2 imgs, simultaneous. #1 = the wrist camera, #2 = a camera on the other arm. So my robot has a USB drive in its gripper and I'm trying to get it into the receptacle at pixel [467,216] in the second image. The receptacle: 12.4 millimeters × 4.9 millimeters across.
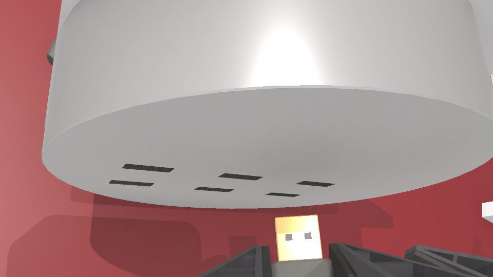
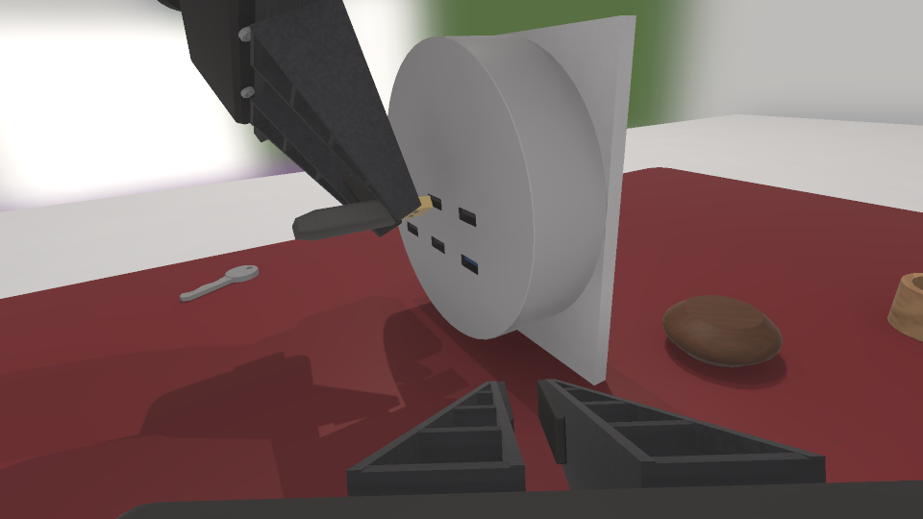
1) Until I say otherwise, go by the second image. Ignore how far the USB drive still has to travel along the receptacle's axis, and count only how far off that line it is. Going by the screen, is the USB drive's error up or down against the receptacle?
The error is up on the screen.
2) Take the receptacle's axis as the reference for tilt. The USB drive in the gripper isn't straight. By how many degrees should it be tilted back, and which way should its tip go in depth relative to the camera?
2°, tip toward the camera
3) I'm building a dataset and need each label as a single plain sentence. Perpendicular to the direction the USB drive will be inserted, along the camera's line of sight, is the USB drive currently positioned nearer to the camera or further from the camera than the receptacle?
It is positioned further from the camera.
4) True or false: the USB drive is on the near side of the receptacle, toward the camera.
False
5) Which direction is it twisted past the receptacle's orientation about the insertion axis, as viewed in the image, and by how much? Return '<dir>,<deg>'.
counterclockwise,30
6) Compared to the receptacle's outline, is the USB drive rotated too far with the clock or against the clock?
against
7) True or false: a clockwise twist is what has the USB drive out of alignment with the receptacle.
False
